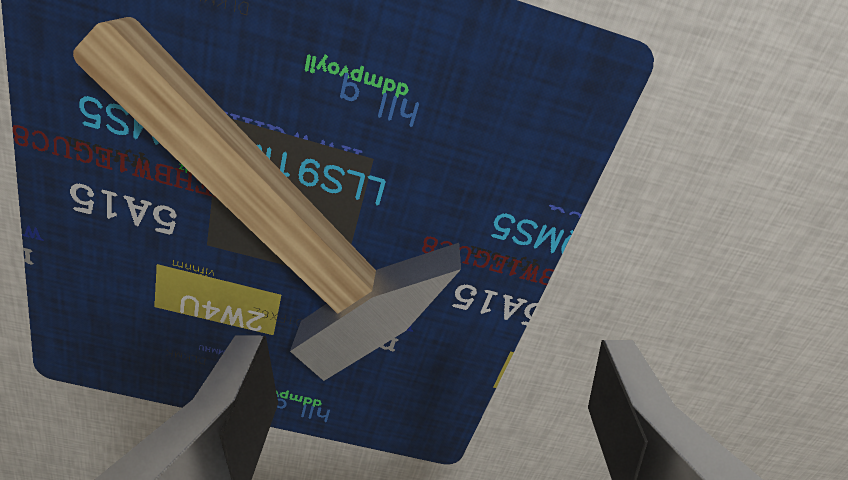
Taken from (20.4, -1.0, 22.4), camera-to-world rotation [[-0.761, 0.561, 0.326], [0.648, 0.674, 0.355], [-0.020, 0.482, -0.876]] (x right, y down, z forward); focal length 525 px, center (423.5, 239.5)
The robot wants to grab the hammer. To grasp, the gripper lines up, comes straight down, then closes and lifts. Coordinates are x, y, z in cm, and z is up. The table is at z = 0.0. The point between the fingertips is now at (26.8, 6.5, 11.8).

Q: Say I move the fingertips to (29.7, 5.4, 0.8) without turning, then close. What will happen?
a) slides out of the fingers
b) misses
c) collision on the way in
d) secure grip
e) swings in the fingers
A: c

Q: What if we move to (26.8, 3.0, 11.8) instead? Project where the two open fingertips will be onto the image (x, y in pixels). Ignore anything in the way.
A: (165, 287) and (517, 290)
